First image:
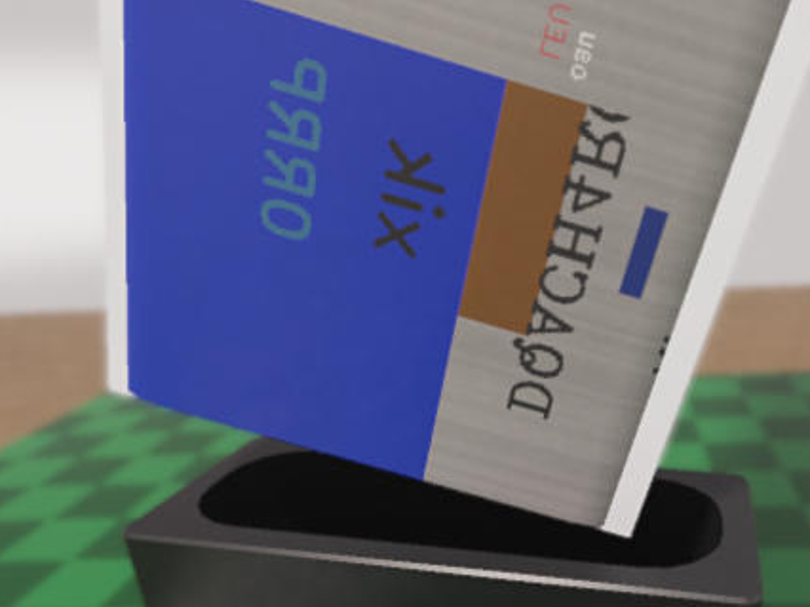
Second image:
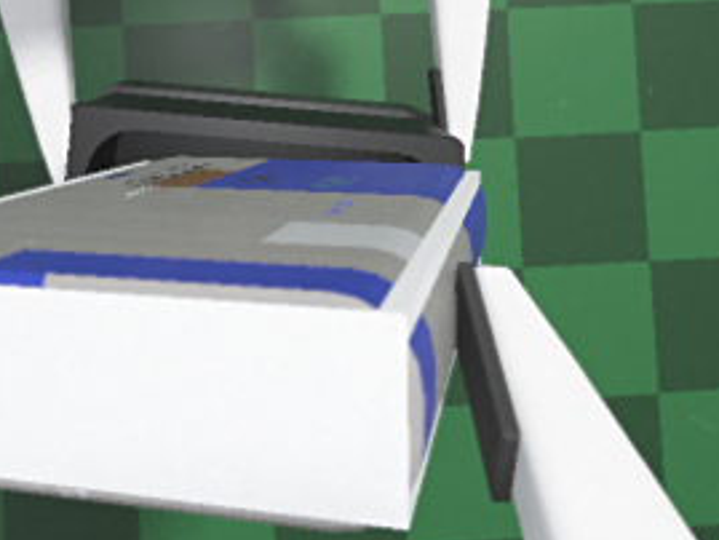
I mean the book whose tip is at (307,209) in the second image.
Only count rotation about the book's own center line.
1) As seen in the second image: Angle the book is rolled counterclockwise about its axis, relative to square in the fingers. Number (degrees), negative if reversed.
0
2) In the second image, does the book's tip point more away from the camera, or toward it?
away
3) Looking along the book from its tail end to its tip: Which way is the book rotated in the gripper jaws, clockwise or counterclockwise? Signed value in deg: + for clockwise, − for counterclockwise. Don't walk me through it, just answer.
0
